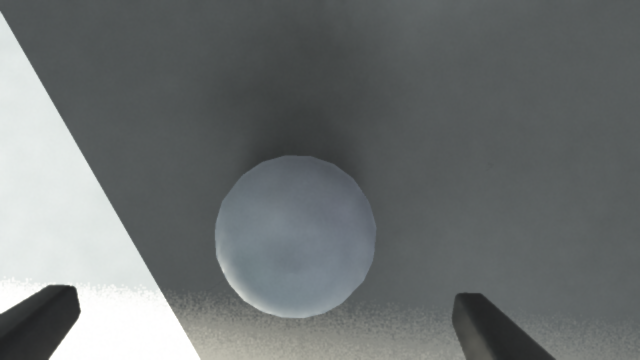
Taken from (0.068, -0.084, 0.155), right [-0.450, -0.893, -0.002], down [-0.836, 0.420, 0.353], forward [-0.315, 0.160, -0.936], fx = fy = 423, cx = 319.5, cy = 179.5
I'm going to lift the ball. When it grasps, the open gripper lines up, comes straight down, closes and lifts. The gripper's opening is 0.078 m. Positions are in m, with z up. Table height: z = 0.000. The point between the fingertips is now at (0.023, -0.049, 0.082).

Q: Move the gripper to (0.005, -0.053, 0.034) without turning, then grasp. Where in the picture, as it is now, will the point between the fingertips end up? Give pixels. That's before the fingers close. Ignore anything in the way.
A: (322, 249)

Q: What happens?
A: It's held firmly, and lifts cleanly.
